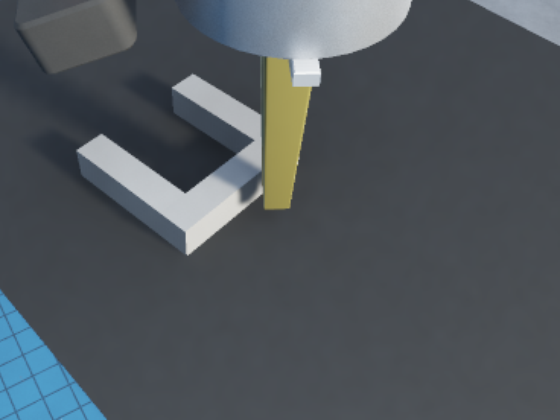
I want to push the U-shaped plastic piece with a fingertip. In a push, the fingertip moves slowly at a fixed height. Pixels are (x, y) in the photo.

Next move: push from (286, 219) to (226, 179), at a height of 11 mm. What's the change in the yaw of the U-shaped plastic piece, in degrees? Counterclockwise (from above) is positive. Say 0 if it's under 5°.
0
